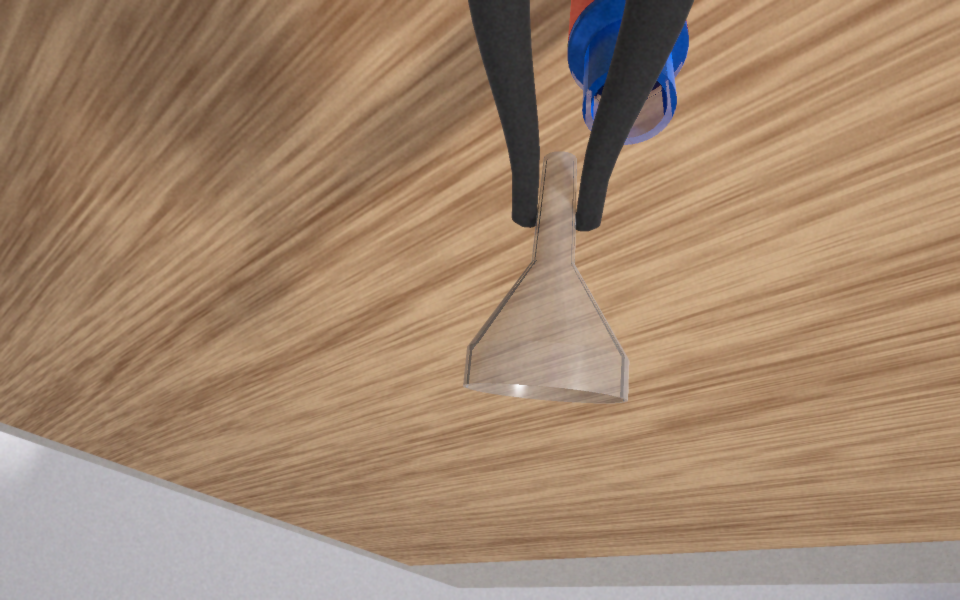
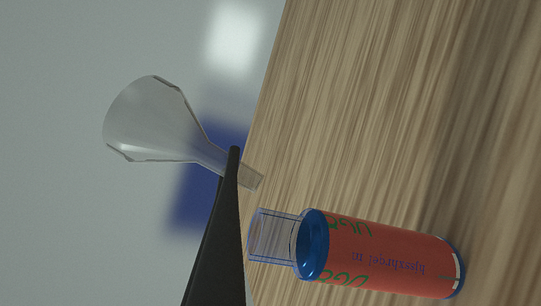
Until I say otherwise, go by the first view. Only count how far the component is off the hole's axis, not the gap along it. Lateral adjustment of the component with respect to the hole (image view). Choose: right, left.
Right
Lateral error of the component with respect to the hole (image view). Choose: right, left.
Left
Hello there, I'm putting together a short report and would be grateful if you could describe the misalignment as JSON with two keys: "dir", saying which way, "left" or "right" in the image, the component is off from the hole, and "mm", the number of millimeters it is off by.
{"dir": "left", "mm": 18}
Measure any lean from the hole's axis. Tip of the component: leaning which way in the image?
Right
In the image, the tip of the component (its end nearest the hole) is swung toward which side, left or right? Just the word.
right
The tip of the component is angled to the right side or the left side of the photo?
It is angled to the right side.
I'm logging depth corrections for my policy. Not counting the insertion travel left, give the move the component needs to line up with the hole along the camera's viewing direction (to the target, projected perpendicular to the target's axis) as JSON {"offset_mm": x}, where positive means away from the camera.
{"offset_mm": -14}
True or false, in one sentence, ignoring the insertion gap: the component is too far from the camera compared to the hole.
True, it is too far from the camera.
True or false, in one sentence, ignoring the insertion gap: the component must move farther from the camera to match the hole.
False, it must not move farther from the camera.
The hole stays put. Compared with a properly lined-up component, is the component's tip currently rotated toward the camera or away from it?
The tip is rotated 23° toward the camera.
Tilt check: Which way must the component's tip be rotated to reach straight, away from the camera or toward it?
The tip must be rotated 23° away from the camera.
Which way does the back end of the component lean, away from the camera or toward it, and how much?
Away from the camera, 23 degrees.
